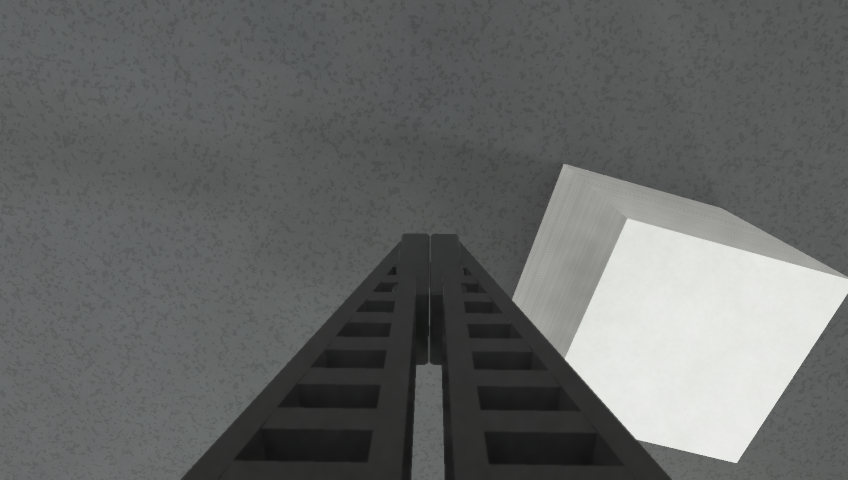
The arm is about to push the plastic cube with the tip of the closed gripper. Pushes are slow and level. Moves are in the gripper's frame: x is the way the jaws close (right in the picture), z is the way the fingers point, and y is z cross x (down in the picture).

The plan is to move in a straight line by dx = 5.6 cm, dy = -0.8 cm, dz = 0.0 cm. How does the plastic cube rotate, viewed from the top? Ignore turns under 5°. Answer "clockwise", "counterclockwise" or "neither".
clockwise
